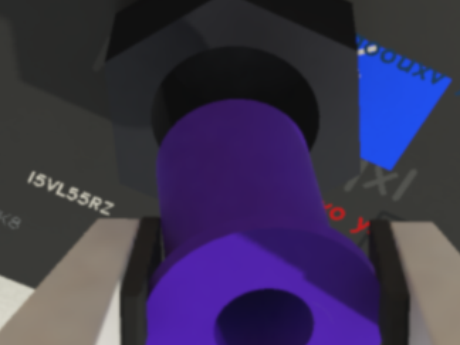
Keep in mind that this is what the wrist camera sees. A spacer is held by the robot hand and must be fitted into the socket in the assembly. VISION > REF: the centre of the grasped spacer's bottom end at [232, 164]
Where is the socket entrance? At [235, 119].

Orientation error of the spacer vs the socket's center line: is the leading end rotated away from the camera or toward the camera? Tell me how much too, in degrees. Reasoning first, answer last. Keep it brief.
Leading end at [232, 164]
20 mm back along its center line: [254, 277]
If it were straight, that would be at [227, 278]
The difference has a component of 0.9 px toward the camera
At about 7.91 px/mm, that's 0.9 / 7.91 = 0.1 mm
Its tail end leans asin(0.1 / 20) = 0° that way
Answer: 0 deg
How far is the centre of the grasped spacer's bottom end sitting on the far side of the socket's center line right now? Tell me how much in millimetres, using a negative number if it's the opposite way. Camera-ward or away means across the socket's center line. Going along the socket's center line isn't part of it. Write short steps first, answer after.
Leading end at [232, 164], socket at [235, 119]
Gap along the axis ≈ 10.9 mm
Pushed straight in, it lands at [234, 113]
Its miss has a component of 6.0 px toward the camera
Scale that way ≈ 7.0 px/mm
Offset = 6.0 / 7.0 = 0.9 mm
Answer: -0.9
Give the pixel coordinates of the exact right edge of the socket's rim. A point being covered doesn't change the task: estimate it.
[319, 123]
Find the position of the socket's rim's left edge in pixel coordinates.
[151, 116]
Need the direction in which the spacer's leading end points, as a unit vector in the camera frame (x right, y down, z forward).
[-0.10, -0.47, 0.88]
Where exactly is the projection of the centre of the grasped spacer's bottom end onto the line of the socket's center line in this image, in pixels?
[232, 171]
